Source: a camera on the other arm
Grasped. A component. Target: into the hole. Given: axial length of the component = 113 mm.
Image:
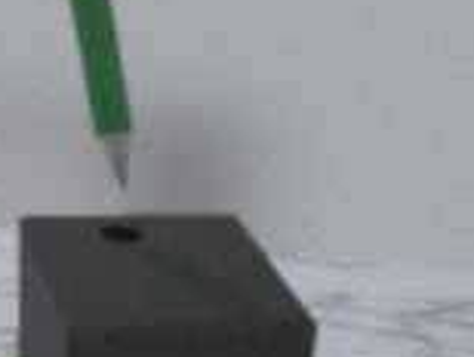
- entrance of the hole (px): [123, 233]
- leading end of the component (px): [124, 190]
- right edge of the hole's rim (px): [145, 235]
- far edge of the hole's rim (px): [123, 224]
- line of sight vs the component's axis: 84°
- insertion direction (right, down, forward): [-0.12, 0.81, 0.57]
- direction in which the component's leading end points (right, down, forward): [0.14, 0.92, 0.35]
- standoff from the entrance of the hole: 9 mm
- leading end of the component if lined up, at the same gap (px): [125, 190]
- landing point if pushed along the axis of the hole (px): [121, 233]
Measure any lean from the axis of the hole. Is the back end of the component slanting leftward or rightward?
It slants leftward.
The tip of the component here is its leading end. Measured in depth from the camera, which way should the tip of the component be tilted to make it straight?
Away from the camera
